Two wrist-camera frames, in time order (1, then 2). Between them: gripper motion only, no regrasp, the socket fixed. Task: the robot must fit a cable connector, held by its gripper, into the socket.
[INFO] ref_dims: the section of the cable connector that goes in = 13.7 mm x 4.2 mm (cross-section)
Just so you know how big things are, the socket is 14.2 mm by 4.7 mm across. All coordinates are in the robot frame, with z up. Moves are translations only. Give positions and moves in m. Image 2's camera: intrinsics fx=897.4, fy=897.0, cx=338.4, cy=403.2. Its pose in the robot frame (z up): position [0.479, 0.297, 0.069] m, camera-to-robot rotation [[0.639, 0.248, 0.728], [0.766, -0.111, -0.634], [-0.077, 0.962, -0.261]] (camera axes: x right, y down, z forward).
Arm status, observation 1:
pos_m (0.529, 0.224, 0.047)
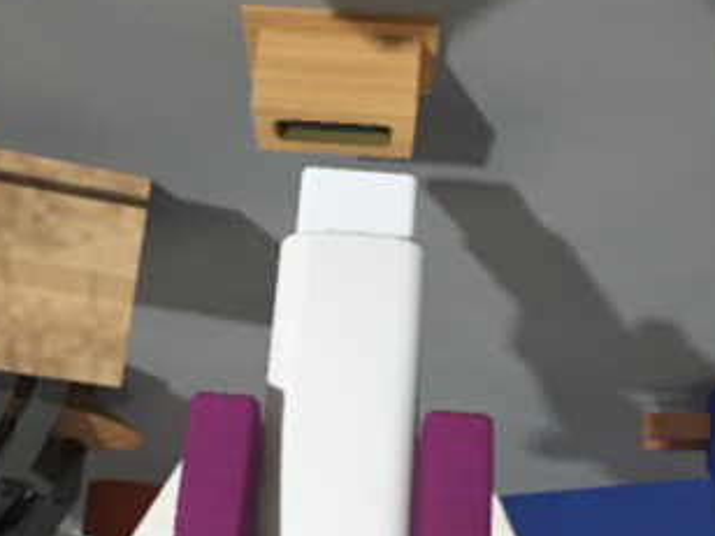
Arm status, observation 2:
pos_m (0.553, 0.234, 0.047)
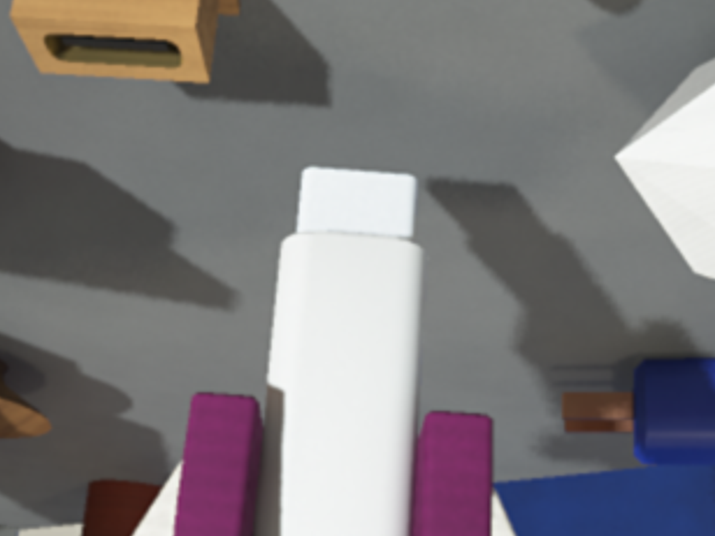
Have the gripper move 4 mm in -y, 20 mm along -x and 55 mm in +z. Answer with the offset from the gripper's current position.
(-0.020, -0.004, 0.055)

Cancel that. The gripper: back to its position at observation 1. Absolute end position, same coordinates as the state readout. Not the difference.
(0.529, 0.224, 0.047)
